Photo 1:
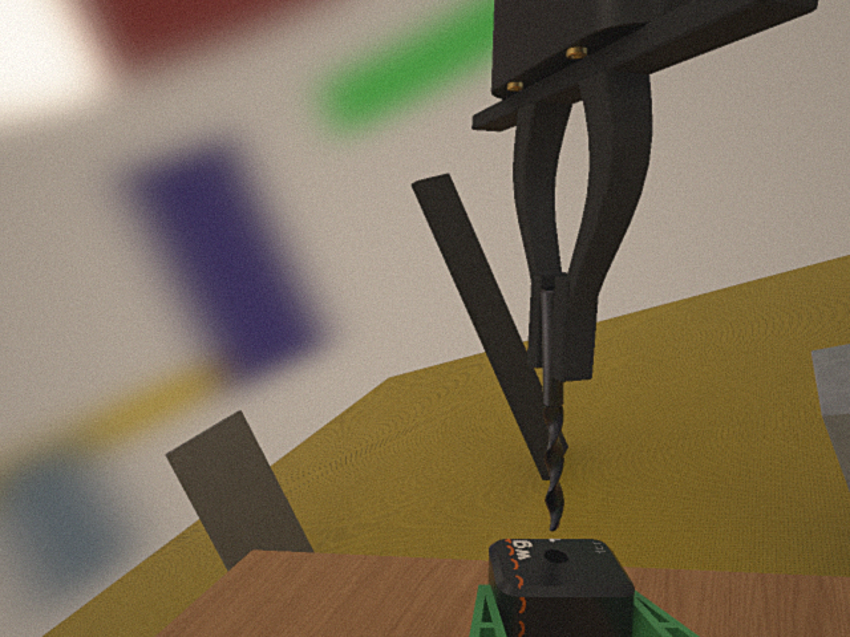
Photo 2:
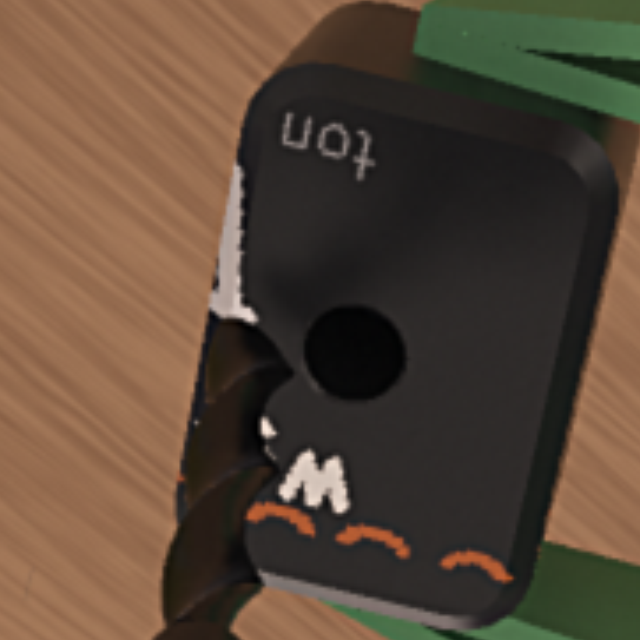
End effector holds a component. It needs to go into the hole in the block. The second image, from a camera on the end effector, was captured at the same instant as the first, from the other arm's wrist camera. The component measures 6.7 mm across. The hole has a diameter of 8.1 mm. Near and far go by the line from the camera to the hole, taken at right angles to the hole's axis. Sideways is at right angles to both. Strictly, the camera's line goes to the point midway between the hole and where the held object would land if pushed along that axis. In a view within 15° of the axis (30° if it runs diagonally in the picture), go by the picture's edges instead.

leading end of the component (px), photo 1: [554, 526]
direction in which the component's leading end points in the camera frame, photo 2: [-0.07, -0.47, 0.88]
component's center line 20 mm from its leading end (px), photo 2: [234, 462]
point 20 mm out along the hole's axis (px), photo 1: [558, 501]
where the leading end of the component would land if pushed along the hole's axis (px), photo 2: [271, 321]
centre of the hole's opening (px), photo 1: [556, 555]
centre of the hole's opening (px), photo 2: [352, 354]
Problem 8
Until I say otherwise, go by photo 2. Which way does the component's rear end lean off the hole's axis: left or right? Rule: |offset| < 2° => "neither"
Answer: right
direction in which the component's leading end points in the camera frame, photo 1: [0.08, 0.96, 0.28]
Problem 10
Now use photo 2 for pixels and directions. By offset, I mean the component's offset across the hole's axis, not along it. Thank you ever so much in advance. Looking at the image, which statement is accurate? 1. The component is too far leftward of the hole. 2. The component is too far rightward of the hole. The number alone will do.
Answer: 1
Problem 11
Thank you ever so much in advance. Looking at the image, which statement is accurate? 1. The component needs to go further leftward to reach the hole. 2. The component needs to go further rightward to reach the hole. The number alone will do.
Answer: 2
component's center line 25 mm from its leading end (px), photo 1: [554, 464]
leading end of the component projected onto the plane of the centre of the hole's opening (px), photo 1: [553, 544]
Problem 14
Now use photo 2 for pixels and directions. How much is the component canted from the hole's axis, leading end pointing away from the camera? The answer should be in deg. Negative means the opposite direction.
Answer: -2
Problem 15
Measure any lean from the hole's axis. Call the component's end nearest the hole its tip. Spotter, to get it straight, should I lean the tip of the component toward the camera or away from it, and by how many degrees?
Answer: Away from the camera, 2°
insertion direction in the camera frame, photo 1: [0.00, 0.99, 0.14]
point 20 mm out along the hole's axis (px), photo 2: [308, 437]
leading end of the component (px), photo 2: [254, 348]
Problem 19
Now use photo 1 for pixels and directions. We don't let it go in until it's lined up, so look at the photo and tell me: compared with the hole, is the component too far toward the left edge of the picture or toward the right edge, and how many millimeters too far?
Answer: Toward the left edge, 0.9 mm
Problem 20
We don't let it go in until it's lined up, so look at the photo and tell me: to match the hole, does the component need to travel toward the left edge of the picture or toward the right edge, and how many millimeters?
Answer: Toward the right edge, 0.9 mm
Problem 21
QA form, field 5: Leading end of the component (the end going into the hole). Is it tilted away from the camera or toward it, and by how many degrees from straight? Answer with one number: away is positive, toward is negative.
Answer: 9°
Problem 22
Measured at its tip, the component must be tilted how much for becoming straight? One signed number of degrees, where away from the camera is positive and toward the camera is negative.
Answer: -9°
